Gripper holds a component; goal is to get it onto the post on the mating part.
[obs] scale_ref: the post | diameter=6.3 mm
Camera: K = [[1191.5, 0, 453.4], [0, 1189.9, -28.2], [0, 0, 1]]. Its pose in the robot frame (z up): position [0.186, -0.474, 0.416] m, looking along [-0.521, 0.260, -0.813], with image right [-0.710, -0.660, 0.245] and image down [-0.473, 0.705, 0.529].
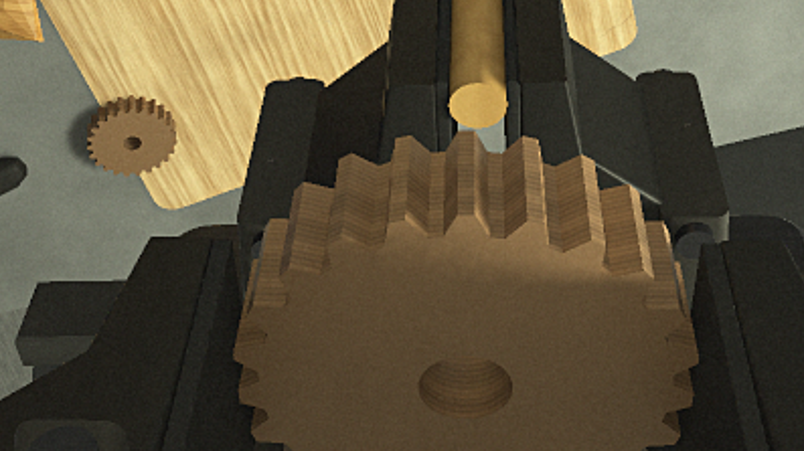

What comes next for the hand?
Shift the component 1.2 mm right and 3.4 mm farther from the camera. Then guide it straight on.

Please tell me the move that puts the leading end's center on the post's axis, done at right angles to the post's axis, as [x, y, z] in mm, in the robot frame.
[-3.2, 1.7, 0.3]

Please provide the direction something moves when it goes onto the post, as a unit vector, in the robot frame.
[-0.19, -0.18, -0.97]

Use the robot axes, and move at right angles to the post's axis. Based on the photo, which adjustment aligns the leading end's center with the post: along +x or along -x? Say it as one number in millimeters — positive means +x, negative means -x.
-3.2

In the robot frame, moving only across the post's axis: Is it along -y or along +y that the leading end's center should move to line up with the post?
+y

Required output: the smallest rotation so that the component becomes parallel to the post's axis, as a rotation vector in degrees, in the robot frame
[-1, -1, 0]

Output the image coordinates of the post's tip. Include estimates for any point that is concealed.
[477, 106]

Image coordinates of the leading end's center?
[465, 297]

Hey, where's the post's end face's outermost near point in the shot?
[477, 83]

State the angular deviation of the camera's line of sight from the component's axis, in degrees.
47

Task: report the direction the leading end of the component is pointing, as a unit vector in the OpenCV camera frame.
[0.01, -0.52, 0.85]

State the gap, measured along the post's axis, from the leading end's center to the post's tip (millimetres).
30.0

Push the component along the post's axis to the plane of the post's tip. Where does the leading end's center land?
[466, 81]

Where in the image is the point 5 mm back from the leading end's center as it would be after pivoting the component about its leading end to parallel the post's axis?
[465, 344]
